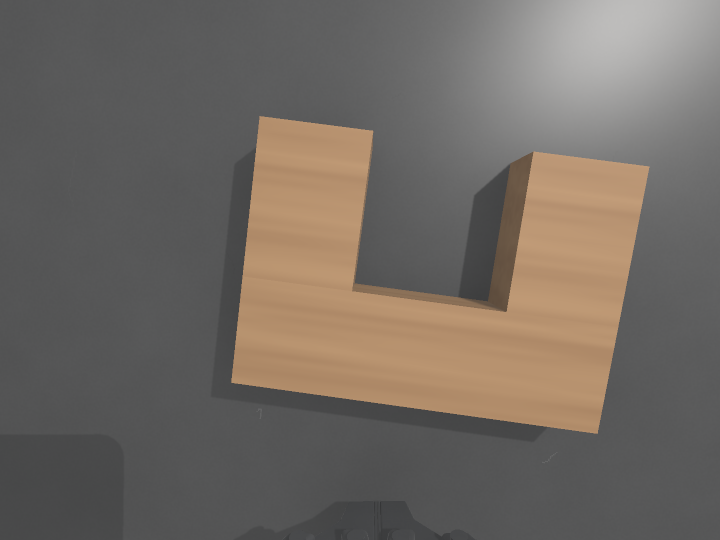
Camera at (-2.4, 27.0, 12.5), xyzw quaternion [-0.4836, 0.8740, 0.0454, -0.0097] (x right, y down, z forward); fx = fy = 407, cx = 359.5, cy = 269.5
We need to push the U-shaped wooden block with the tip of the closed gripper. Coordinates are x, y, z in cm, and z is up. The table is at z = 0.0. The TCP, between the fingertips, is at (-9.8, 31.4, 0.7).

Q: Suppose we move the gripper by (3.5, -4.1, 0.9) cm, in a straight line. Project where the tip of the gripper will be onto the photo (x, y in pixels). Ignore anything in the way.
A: (436, 361)

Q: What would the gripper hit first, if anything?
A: The U-shaped wooden block
